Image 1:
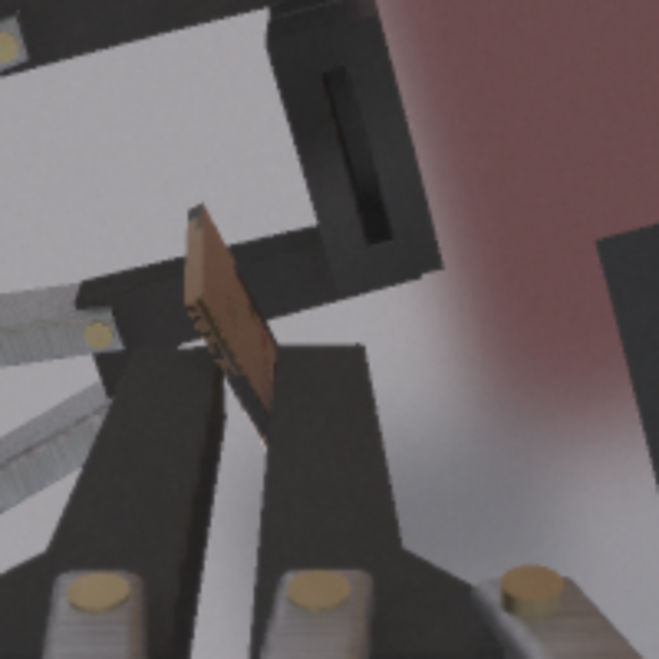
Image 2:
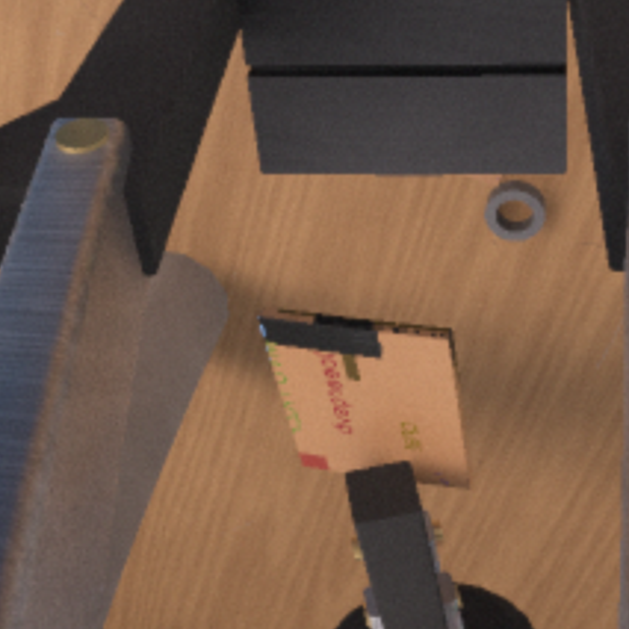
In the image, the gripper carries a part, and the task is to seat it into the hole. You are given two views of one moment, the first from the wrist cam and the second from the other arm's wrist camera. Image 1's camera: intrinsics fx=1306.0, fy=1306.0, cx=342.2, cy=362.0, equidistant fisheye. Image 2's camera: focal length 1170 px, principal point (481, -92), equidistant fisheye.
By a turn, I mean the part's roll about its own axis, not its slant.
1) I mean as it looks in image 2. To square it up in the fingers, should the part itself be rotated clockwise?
no
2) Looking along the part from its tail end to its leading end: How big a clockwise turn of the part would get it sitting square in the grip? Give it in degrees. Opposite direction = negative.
24
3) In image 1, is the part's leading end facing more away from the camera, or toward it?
away
